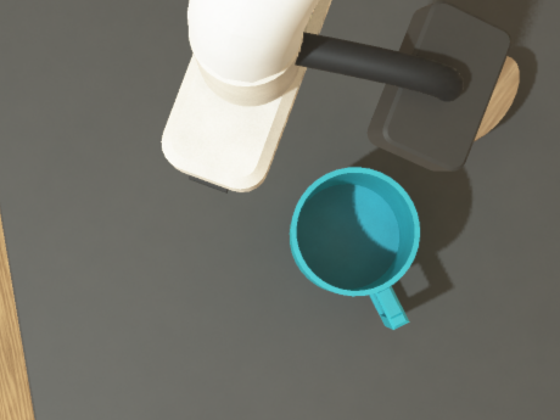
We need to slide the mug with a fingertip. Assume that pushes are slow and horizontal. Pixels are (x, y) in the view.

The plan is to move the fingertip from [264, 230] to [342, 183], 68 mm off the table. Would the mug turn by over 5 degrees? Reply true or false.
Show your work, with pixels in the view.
In the view, it goes mostly right.
The center of mass is at [353, 242].
The push's line passes above the center of mass.
Pushing right, above the center of mass, turns it clockwise.
Answer: true
